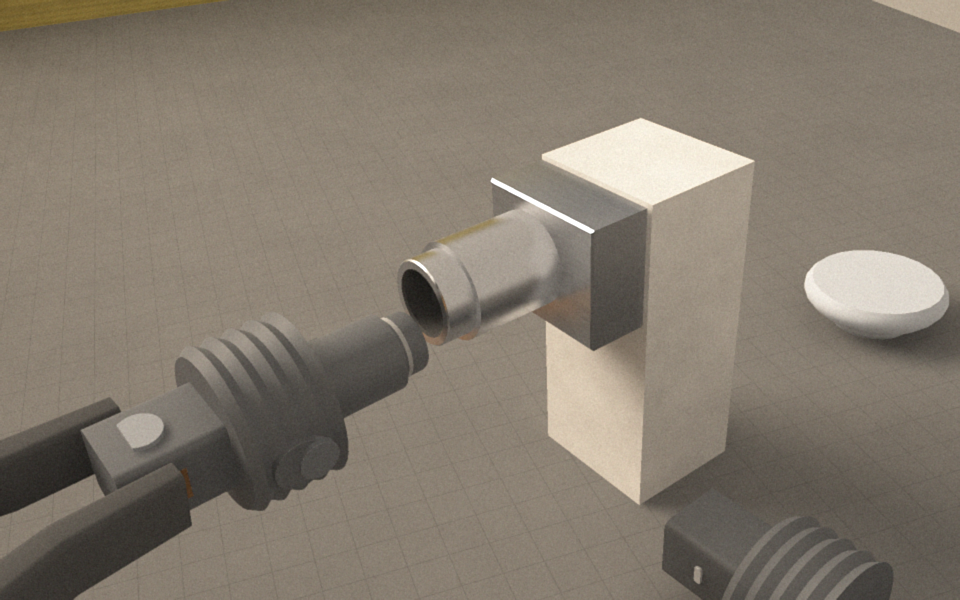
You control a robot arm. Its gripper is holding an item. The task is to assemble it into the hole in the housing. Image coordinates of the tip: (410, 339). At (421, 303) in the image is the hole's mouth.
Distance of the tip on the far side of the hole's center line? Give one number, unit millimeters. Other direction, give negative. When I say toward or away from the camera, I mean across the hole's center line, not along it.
+2.1
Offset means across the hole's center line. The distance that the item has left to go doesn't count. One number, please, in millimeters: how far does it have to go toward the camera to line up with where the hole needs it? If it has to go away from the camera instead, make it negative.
+2.1 mm
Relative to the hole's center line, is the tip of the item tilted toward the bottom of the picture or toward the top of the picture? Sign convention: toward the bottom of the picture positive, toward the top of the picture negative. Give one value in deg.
-1
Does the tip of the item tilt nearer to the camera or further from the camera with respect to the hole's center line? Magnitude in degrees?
1° further
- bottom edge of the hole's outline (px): (435, 335)
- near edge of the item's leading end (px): (423, 334)
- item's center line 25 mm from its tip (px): (335, 375)
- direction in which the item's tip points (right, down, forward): [0.78, -0.37, 0.50]
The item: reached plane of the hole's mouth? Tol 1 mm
no
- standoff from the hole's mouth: 6.7 mm
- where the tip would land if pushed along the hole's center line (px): (430, 331)
